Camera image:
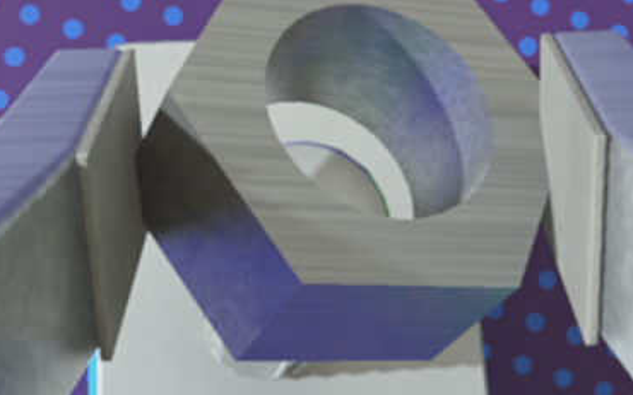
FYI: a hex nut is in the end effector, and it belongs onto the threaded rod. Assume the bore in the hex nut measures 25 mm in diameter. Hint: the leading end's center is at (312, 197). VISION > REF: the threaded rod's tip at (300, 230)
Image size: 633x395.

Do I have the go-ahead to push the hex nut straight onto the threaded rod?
No. Swing the hex nut's back end 15° left and 14° toward the bottom of the picture, pivoting on its leading end. Move the hex nut 0.9 mm toward the bottom of the picture. Then slide it straight on.
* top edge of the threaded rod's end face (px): (301, 145)
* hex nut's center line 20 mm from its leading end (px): (380, 108)
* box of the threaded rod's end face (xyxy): [212, 145, 387, 319]
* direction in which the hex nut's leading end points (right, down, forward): [-0.36, 0.54, 0.76]
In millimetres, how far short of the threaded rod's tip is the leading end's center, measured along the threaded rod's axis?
Unclear when looking along the axis: probably 5 to 21 mm. A look from the side would help.
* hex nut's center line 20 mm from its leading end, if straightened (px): (332, 150)
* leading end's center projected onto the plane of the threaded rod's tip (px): (301, 222)
